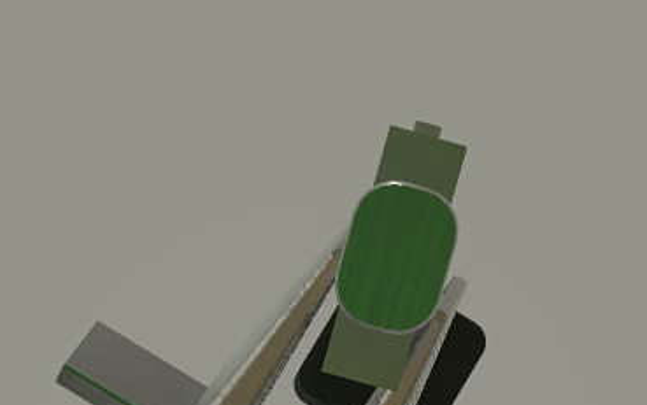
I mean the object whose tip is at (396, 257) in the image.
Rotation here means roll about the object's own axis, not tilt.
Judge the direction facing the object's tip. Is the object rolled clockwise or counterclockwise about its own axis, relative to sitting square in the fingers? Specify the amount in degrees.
counterclockwise, 16°

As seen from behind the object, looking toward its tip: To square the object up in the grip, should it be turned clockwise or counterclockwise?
counterclockwise

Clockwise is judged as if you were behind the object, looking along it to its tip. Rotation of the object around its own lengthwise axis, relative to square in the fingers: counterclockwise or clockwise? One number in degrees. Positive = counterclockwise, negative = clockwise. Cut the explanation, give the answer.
-16

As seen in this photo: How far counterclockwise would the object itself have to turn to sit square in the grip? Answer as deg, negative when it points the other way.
-16
